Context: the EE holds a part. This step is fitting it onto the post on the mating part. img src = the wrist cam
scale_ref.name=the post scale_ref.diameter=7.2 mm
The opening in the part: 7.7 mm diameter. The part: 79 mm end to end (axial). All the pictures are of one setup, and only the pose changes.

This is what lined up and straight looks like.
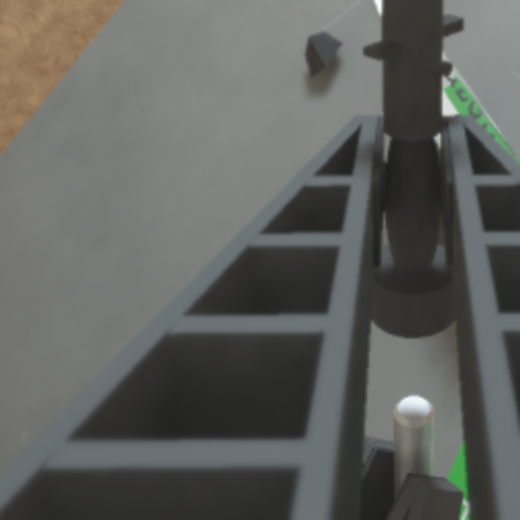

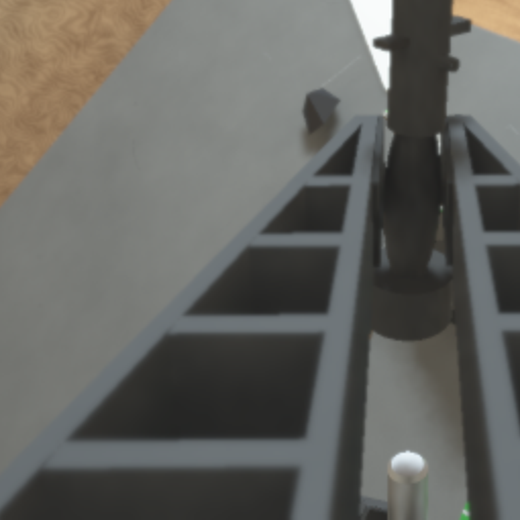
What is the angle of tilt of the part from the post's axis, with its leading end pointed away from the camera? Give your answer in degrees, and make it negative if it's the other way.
1
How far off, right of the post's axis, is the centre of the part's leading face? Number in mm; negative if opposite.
-0.1
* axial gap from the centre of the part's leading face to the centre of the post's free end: 27.7 mm

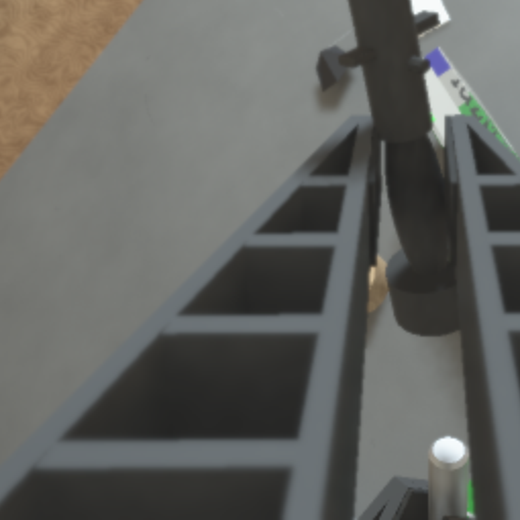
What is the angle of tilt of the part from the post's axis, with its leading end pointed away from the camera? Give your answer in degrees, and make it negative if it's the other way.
1
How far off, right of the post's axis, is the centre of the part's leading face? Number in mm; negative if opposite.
-2.1
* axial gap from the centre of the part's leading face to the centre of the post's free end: 28.8 mm

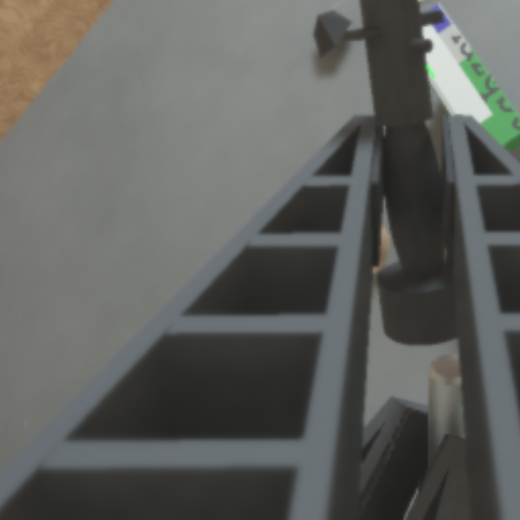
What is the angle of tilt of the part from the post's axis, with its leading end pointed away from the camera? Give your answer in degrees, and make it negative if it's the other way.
-13
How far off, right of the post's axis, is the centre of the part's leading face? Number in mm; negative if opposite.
-3.3
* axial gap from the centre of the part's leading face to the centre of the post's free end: 8.7 mm

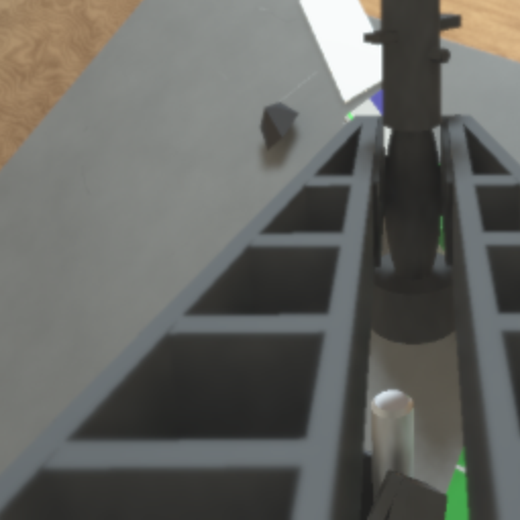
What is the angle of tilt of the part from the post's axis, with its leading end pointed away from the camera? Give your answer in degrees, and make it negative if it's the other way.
0
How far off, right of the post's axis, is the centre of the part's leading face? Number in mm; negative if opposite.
3.9
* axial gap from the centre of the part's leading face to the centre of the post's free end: 14.6 mm

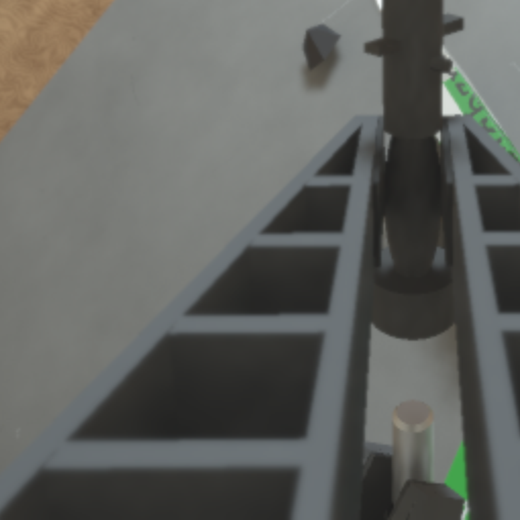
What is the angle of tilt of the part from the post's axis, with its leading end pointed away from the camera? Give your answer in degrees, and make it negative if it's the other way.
-2
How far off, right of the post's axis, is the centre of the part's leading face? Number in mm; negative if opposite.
0.1
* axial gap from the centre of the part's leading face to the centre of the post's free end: 17.5 mm

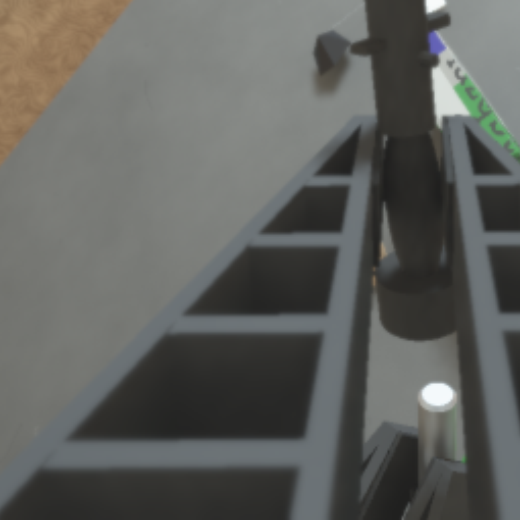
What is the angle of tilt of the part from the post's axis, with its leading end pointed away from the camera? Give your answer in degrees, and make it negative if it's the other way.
-3
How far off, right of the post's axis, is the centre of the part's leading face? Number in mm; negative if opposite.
-2.3
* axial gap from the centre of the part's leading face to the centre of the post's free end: 22.0 mm

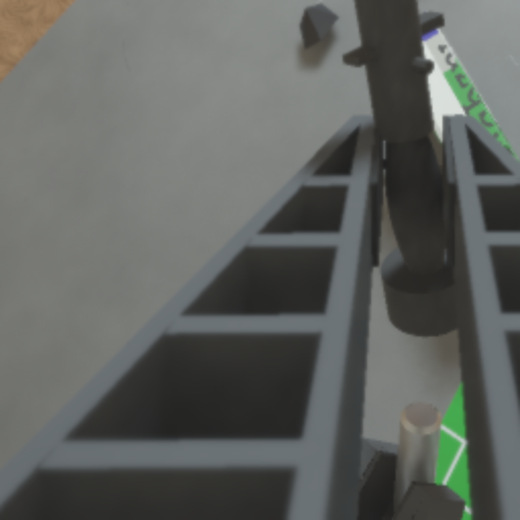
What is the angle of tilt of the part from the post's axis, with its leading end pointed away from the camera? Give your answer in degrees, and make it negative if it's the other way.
0
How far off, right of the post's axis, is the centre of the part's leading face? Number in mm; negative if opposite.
0.1
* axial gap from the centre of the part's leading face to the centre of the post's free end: 18.6 mm
